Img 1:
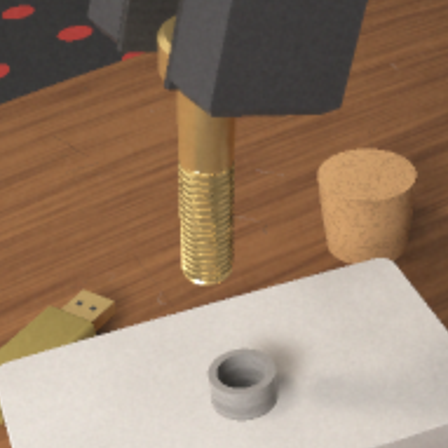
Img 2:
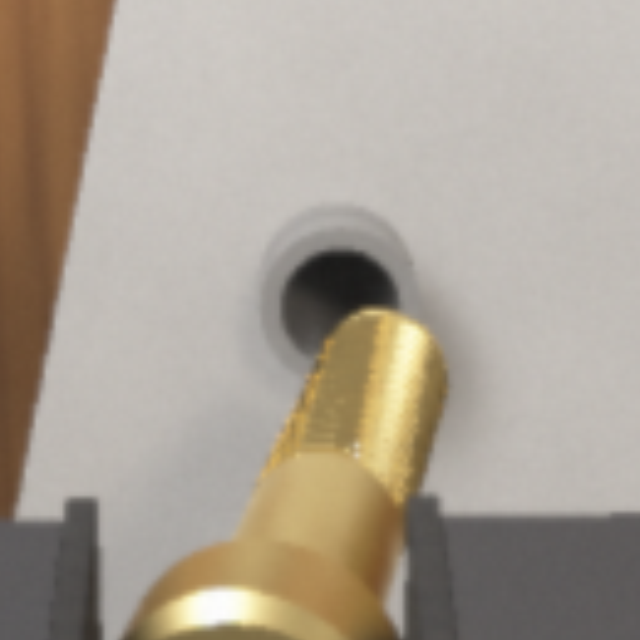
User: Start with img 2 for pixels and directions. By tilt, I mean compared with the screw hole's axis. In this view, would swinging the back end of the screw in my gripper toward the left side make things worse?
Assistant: Yes

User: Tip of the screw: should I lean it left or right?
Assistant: Left.

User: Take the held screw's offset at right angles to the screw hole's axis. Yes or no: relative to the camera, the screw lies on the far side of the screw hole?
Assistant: No

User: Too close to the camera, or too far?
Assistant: Too close.

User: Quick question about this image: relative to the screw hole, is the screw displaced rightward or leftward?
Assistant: It's displaced rightward.

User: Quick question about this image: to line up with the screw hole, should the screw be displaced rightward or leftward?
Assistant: It should be displaced leftward.

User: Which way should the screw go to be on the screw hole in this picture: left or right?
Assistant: left

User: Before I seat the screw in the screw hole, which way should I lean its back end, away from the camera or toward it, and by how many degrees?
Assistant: Away from the camera, by 2.1 degrees.
